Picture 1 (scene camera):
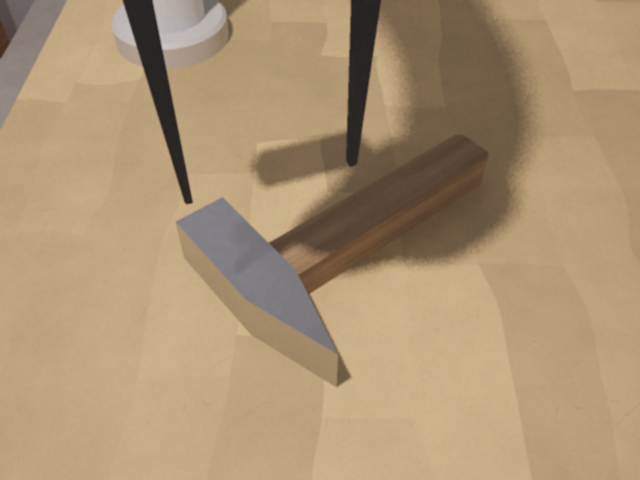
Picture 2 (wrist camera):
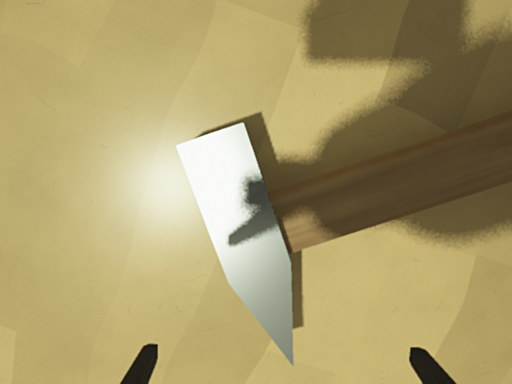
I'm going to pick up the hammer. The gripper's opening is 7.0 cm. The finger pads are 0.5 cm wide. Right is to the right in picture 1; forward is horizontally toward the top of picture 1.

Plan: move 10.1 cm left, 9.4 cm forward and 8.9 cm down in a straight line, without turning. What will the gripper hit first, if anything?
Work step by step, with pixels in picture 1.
Path of the gripper's tip: (272, 181) to (126, 181)
Height above the table: 9.5 cm to 0.6 cm
Nothing is in the way.
Answer: Nothing
